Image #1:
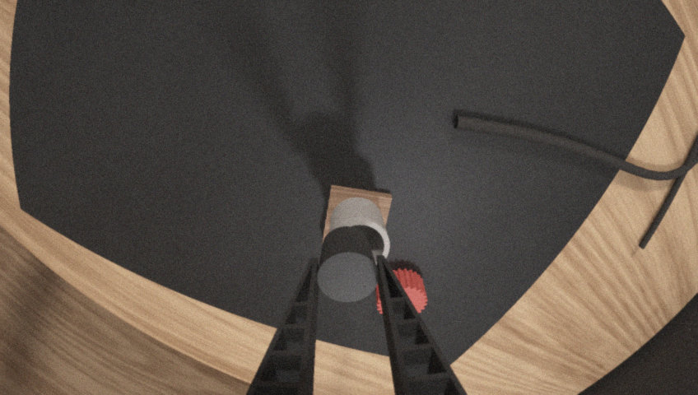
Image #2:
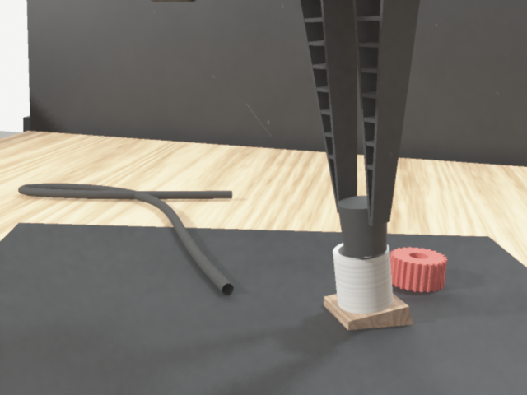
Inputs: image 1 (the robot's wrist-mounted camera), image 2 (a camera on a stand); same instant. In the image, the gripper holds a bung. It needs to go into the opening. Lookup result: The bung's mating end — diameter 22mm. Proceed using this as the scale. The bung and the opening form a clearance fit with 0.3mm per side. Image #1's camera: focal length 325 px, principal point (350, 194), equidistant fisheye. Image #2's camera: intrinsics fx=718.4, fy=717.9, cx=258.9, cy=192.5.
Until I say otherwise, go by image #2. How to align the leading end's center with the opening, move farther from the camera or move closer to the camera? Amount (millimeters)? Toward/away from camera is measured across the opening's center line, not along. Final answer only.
farther, 6.1 mm
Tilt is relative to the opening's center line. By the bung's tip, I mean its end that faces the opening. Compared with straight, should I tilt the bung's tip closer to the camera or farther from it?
Farther from the camera.
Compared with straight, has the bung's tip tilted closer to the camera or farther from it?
Closer to the camera.
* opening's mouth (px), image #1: (359, 247)
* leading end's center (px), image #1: (345, 247)
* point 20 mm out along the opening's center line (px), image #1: (362, 271)
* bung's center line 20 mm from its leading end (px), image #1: (347, 272)
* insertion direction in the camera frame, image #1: [-0.03, -0.34, 0.94]
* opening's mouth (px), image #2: (361, 249)
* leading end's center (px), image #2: (365, 249)
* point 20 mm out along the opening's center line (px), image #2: (358, 210)
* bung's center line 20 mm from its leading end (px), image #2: (362, 209)
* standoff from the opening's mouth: 2.1 mm
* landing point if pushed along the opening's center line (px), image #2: (365, 253)
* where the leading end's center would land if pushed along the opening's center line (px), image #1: (345, 244)
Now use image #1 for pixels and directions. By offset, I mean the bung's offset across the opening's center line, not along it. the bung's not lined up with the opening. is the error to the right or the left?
to the left
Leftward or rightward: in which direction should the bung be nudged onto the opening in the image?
Rightward
